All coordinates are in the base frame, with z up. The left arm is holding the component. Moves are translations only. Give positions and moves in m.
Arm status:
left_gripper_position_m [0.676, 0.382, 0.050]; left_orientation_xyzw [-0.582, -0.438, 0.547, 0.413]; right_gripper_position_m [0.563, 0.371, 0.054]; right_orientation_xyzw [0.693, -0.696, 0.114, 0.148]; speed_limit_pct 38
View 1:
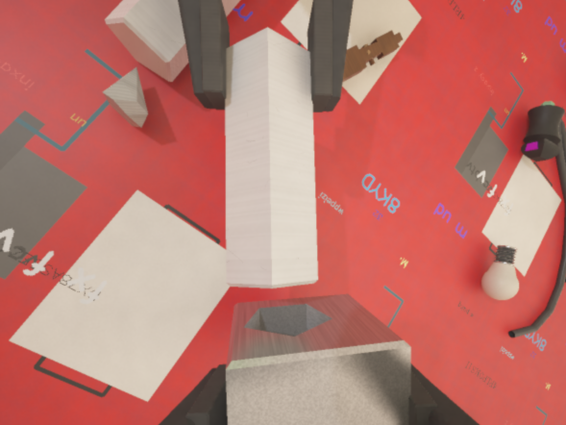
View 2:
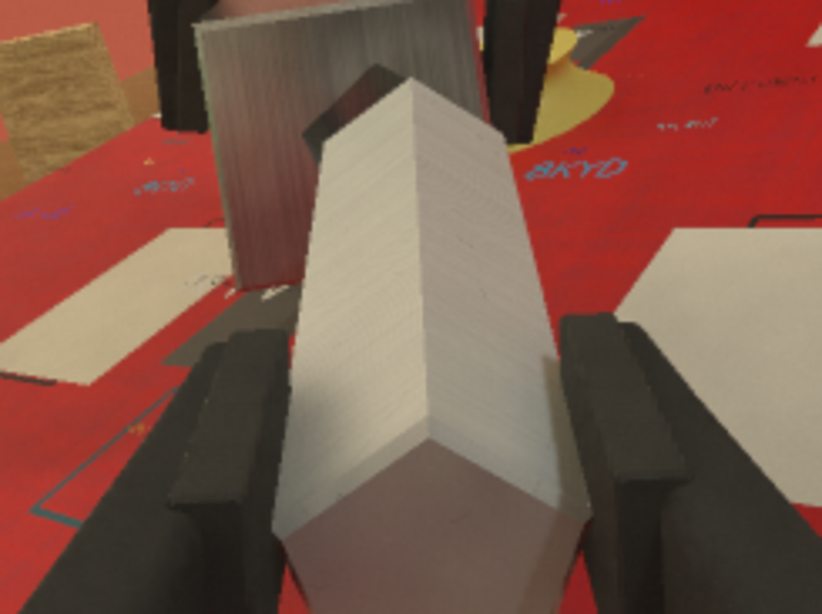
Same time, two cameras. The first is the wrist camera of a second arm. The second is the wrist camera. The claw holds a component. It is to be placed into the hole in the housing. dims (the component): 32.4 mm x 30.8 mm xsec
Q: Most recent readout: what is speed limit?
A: 38%

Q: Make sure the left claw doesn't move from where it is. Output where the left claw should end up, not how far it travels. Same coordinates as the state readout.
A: [0.676, 0.382, 0.050]
